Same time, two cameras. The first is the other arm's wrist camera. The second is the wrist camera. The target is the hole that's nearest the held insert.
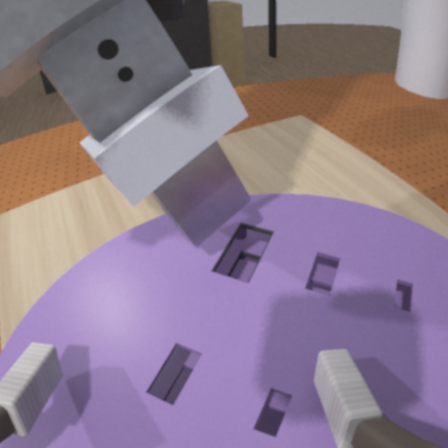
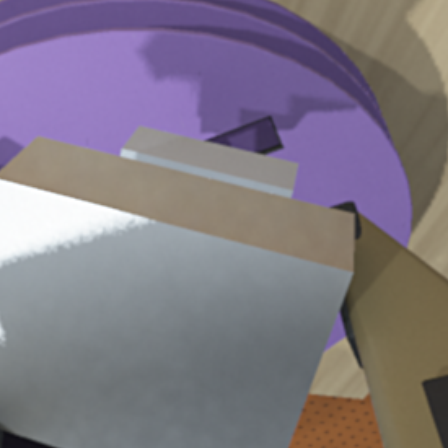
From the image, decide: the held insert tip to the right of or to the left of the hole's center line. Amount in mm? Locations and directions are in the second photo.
3.9 mm left
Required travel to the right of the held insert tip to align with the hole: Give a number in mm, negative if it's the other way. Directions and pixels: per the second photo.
3.9
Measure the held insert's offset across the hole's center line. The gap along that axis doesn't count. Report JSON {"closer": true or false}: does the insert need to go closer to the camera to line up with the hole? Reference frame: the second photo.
{"closer": false}
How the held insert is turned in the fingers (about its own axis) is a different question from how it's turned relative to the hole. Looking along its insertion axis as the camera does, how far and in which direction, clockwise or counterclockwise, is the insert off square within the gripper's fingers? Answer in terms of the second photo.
It's 33° clockwise off square in the fingers.
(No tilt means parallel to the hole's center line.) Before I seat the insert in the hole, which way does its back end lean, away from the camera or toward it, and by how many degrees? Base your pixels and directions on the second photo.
Toward the camera, by 22 degrees.
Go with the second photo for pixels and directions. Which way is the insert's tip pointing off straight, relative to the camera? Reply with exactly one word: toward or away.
away
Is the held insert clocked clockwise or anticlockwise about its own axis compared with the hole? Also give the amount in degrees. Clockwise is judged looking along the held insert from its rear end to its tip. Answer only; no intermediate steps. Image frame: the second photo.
32° clockwise
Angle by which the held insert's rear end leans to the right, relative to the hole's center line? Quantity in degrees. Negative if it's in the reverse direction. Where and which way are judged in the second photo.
-12
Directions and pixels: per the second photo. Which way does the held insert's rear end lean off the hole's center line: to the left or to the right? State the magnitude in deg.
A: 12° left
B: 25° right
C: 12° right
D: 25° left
A
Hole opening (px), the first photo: (244, 250)
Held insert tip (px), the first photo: (216, 218)
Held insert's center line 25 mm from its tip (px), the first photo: (173, 154)
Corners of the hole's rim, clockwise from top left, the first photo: (241, 223), (272, 231), (247, 281), (213, 270)
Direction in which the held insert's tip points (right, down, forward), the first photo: [0.47, 0.68, 0.56]
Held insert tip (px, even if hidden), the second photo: (221, 163)
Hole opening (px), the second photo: (234, 148)
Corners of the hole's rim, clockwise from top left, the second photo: (187, 148), (269, 117), (281, 147), (202, 176)
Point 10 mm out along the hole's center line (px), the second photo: (238, 172)
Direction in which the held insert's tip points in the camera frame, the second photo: [0.29, -0.48, 0.83]
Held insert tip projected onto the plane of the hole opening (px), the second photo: (216, 130)
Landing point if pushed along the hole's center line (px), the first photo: (219, 248)
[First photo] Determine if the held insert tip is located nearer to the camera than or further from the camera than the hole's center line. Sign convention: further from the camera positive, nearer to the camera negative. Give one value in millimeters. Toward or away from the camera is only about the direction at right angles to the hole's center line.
1.4
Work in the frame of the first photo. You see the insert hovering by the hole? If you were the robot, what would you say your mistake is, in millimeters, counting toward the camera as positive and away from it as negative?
-1.4 mm
